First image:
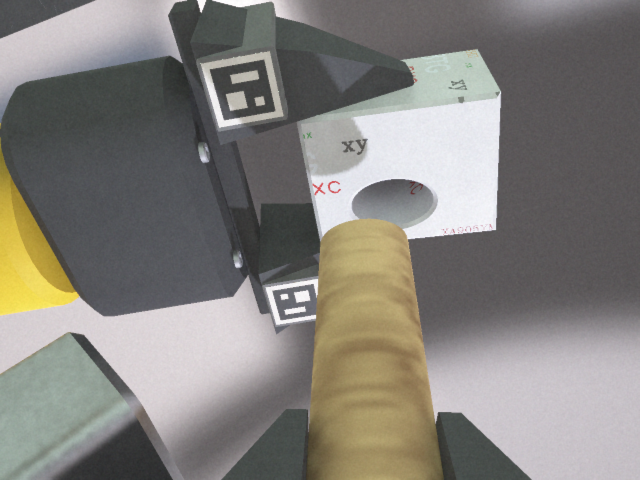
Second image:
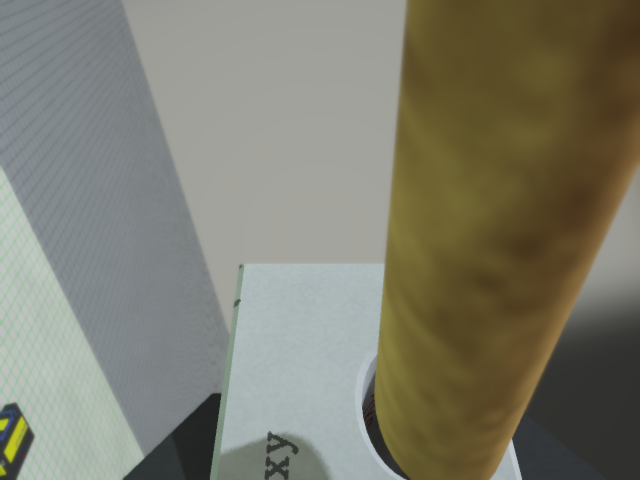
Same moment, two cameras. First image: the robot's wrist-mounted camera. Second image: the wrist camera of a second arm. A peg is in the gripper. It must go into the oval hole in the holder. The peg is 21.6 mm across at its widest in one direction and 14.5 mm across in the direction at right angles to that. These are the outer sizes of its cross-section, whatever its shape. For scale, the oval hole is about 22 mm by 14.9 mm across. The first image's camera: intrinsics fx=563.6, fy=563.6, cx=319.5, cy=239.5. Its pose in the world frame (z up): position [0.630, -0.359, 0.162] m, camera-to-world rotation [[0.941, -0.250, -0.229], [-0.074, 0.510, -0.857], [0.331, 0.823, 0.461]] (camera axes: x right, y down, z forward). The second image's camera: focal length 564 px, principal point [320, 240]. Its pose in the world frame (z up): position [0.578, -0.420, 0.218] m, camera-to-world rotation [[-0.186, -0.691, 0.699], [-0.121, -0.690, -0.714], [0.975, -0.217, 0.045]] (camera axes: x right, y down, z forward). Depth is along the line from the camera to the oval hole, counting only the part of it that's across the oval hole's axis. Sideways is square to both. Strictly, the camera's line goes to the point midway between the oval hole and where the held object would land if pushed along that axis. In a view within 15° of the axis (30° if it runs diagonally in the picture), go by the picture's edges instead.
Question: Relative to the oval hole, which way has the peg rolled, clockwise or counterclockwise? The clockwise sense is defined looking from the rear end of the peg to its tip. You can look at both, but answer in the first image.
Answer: Clockwise

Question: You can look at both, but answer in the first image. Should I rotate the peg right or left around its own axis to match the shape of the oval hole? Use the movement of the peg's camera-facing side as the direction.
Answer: Left

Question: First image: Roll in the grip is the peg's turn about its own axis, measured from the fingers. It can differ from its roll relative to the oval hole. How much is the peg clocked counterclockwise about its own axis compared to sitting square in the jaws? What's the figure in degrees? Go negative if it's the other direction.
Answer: +6

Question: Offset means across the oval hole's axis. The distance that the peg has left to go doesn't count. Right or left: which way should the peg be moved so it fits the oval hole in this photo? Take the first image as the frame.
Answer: right

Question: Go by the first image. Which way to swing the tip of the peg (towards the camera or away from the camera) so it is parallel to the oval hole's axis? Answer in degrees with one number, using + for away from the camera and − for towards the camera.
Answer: -1
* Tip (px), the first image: [363, 243]
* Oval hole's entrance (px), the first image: [392, 205]
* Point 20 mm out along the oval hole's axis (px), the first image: [398, 251]
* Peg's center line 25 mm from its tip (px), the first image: [366, 313]
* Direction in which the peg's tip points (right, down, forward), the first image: [0.04, -0.59, 0.81]
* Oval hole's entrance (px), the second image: [414, 402]
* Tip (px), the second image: [439, 398]
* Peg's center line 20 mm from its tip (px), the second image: [468, 280]
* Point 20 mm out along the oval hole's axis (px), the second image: [435, 314]
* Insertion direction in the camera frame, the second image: [0.00, 0.71, 0.70]
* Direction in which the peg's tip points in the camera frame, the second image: [0.02, 0.71, 0.70]
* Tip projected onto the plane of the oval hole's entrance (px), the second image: [422, 458]
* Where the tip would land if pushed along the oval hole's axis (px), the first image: [362, 208]

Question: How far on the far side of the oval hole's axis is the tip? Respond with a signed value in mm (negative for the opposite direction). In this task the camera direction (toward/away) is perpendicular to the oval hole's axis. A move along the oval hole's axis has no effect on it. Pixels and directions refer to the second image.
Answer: -8

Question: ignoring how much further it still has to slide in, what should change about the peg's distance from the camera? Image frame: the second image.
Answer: make it farther

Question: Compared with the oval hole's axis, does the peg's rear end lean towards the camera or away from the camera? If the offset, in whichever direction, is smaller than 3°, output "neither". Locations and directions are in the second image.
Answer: neither
